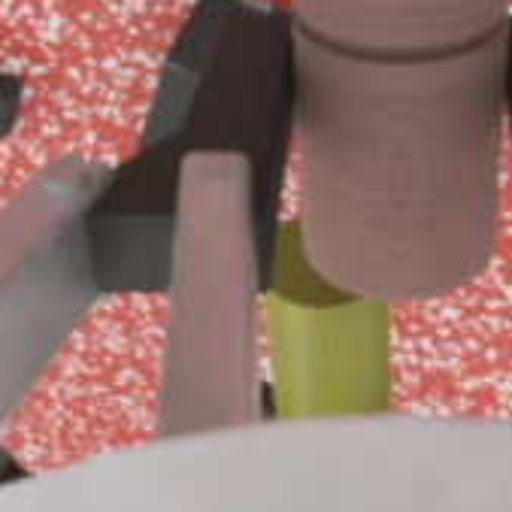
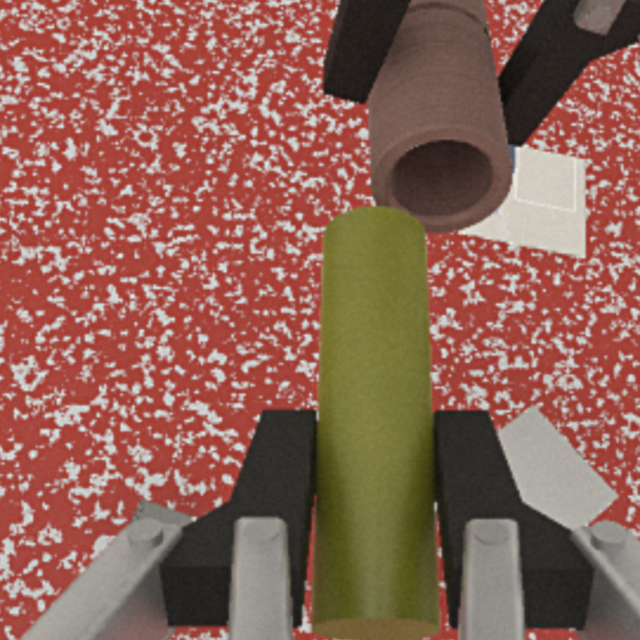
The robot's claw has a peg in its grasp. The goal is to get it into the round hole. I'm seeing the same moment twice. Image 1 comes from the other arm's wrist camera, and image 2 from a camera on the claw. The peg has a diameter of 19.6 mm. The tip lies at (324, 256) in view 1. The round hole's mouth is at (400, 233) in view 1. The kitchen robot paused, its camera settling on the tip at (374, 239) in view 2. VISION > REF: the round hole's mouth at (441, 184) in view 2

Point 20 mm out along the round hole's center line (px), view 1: (399, 340)
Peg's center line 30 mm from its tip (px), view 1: (332, 384)
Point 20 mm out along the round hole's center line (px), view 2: (449, 264)
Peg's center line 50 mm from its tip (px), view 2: (375, 491)
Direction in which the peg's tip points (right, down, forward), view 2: [0.01, -0.90, 0.44]
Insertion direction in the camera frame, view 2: [-0.02, -0.84, 0.54]
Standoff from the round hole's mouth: 10.6 mm
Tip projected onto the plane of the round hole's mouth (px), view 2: (372, 198)
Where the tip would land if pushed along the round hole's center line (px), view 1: (322, 199)
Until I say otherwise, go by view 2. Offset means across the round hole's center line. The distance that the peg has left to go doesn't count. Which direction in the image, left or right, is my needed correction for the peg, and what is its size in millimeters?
Right, 13.4 mm
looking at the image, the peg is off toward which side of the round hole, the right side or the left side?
the left side
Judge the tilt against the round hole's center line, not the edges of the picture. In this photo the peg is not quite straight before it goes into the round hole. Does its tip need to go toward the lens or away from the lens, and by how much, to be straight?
Away from the lens, 6°
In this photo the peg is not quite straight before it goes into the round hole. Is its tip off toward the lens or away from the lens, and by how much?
Toward the lens, 6°
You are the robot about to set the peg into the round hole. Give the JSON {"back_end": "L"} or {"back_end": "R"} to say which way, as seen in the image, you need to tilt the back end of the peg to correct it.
{"back_end": "R"}
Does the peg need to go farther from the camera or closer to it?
Closer to the camera, by 2.1 mm.
